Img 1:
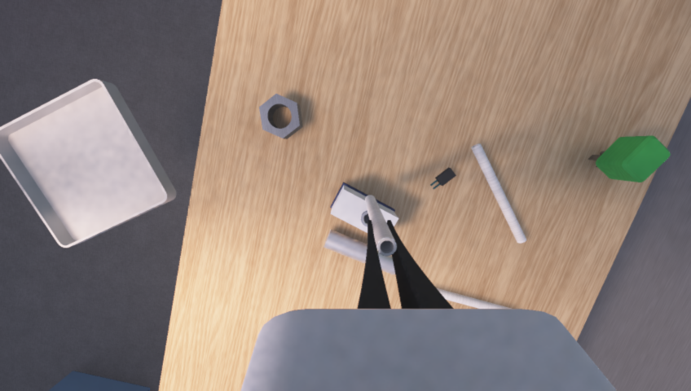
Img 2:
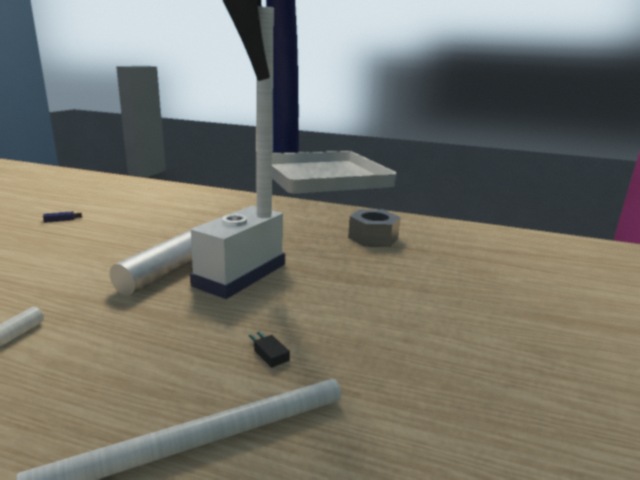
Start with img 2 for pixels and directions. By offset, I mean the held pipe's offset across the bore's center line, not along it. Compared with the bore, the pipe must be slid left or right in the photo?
Left
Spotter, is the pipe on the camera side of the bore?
Yes
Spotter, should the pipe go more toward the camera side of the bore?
No
